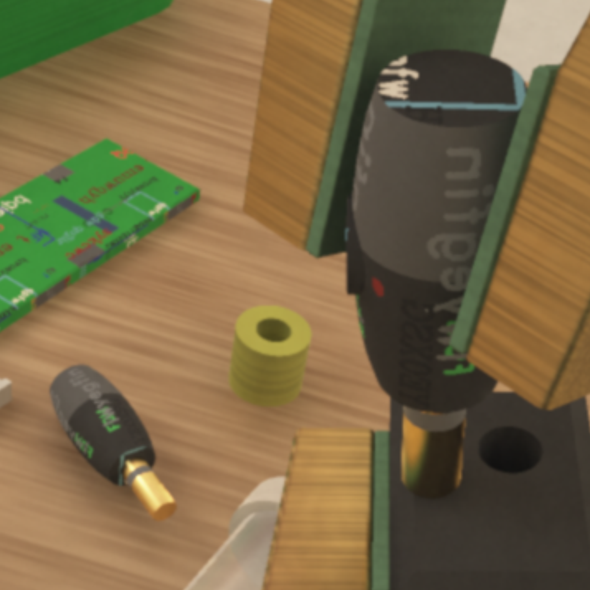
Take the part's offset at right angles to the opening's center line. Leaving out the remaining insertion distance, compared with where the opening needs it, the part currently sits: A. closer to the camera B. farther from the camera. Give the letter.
A

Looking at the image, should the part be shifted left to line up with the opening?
No
